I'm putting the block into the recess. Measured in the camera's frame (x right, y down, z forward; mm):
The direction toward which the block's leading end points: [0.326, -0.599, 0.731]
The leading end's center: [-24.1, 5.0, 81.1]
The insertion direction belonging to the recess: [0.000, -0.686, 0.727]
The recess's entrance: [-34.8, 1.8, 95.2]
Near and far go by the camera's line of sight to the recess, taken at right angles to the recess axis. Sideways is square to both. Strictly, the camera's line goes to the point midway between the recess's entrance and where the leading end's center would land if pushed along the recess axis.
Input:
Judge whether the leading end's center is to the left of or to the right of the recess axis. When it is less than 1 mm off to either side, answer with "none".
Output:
right
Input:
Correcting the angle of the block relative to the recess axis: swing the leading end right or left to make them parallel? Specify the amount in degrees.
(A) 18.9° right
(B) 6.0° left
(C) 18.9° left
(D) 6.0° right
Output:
C
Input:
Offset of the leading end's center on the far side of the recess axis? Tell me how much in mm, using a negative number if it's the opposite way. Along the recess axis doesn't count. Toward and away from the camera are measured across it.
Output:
-11.2
